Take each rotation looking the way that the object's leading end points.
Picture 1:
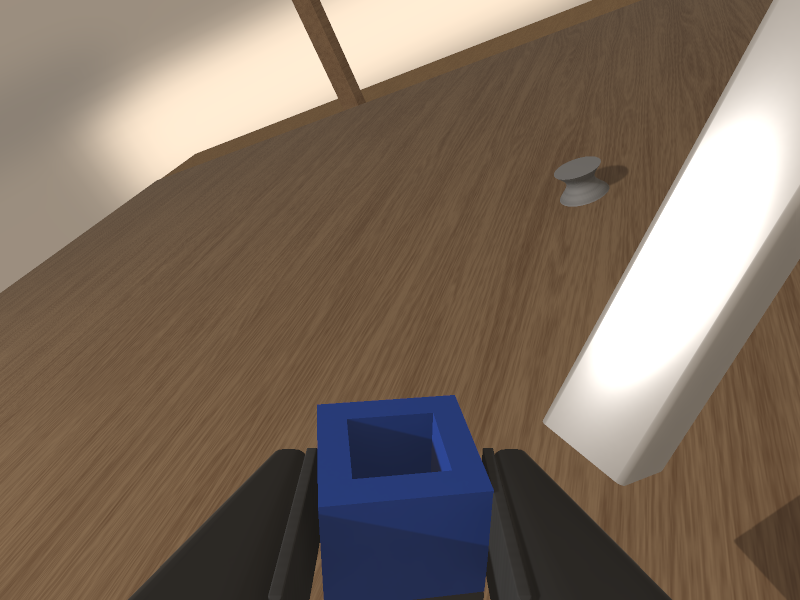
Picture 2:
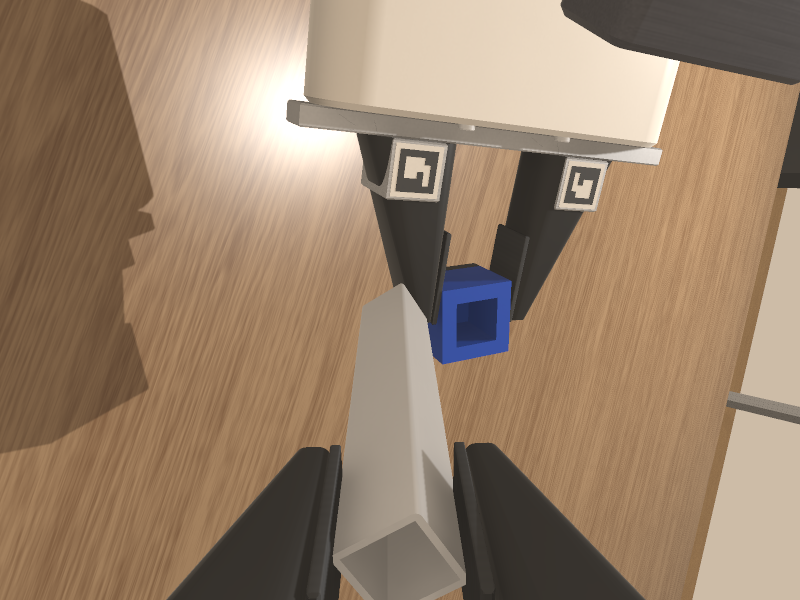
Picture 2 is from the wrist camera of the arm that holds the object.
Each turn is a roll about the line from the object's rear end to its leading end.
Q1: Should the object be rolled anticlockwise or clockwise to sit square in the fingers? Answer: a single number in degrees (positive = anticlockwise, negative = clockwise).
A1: -31.0

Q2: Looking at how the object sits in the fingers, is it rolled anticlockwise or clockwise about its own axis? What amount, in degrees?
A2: anticlockwise, 31.0°
